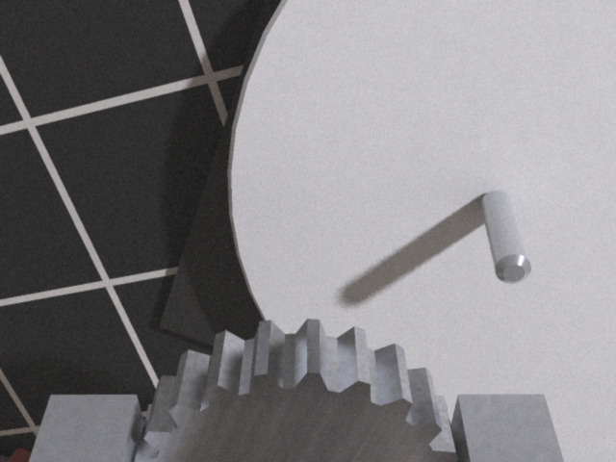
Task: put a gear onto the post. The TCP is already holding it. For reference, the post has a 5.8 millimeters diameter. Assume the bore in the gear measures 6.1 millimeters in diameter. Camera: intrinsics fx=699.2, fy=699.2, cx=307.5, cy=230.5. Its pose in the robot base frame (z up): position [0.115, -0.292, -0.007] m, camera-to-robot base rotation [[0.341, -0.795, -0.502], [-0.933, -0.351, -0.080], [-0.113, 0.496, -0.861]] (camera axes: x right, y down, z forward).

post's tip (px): (514, 273)
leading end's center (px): (298, 433)
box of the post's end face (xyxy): [503, 264, 524, 281]
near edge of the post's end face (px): (514, 264)
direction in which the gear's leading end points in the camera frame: [0.00, -0.55, 0.84]
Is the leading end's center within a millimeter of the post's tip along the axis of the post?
no
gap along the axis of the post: 23 mm
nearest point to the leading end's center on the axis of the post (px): (538, 368)
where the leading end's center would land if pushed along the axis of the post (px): (314, 336)
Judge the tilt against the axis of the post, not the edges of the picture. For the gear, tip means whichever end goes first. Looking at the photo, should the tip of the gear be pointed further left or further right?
It should be pointed further right.
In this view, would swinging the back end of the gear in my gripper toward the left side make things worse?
No
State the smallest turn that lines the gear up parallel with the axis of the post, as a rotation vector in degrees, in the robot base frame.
[-7, 1, 0]
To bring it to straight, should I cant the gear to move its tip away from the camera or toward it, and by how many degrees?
Tip away from the camera, 4°
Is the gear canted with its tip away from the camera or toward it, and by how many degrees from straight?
Tip toward the camera, 4°
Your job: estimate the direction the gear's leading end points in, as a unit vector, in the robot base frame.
[0.01, 0.12, -0.99]
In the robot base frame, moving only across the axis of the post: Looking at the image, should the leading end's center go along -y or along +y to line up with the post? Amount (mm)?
-y, 25 mm
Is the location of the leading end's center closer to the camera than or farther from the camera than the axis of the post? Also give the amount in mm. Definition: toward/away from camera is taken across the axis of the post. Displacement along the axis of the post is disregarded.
farther, 13 mm
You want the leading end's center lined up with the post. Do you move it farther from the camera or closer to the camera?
closer
